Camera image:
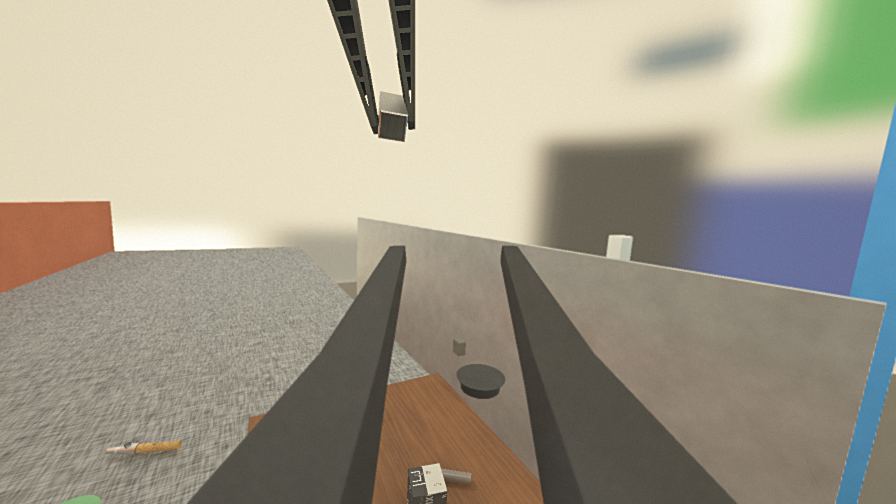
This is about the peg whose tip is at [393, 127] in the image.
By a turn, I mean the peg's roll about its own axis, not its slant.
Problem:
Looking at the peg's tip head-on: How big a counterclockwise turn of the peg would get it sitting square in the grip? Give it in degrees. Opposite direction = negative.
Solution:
17
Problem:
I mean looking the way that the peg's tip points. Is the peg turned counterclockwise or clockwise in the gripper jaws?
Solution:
Counterclockwise
